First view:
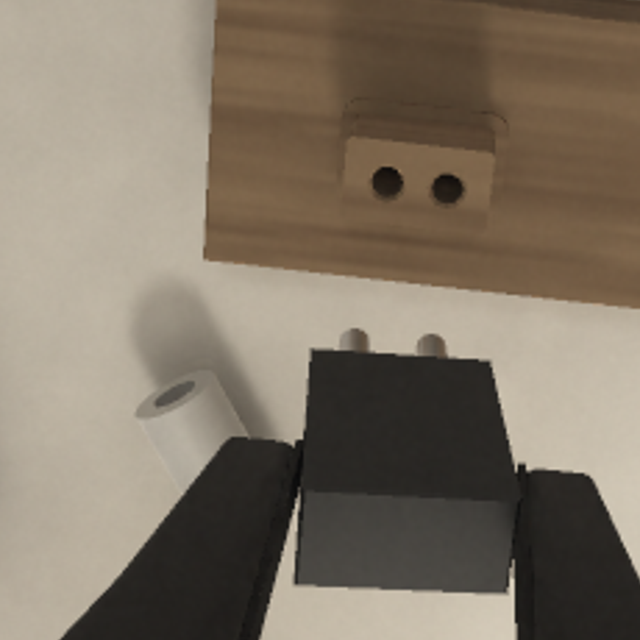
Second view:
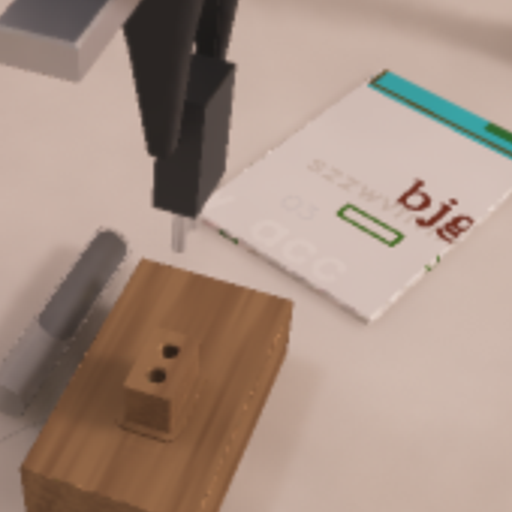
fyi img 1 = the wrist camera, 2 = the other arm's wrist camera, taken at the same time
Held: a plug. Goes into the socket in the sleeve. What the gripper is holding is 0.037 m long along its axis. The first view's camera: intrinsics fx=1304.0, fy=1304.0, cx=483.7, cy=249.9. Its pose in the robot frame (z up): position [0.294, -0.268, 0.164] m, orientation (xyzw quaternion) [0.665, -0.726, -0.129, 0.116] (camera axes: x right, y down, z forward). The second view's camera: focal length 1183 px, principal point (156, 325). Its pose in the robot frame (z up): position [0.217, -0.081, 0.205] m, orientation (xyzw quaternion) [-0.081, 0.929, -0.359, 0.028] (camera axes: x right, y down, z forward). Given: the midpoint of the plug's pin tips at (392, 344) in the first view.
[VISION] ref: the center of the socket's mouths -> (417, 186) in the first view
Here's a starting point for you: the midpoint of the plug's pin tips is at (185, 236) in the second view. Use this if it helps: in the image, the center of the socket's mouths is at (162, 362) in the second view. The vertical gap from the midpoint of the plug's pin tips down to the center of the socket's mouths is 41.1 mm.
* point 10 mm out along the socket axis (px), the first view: (413, 210)
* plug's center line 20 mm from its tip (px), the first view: (399, 439)
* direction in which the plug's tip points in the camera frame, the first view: [-0.10, -0.36, 0.93]
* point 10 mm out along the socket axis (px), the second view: (163, 333)
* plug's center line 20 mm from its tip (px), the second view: (192, 154)
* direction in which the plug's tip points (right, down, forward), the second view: [-0.05, 0.74, 0.68]
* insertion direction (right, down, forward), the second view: [-0.01, 0.67, 0.74]
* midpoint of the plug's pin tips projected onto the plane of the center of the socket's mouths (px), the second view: (181, 367)
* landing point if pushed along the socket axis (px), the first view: (414, 218)
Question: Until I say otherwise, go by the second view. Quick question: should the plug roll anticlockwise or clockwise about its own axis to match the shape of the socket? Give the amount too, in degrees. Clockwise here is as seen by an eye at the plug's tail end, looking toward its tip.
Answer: 0.0 degrees
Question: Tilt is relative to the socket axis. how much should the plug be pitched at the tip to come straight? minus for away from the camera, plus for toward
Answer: -5.3°
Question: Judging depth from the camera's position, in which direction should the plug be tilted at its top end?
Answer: Toward the camera's position
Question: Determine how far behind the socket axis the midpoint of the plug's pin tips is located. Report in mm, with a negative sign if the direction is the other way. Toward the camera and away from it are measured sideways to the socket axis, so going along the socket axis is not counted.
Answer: -2
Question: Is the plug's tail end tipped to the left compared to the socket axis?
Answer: no
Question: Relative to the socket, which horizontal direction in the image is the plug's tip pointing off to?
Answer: Left
